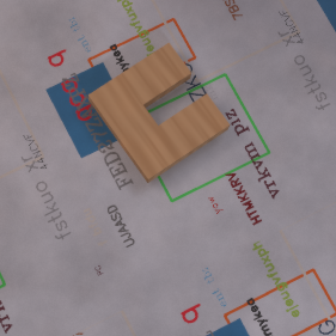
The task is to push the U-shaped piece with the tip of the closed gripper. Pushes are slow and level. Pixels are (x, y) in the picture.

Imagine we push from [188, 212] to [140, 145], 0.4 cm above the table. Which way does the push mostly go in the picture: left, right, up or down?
up

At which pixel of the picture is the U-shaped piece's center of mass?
[155, 114]

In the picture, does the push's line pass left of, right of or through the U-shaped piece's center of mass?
Left of it

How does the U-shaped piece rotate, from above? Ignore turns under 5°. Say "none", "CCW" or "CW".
CW
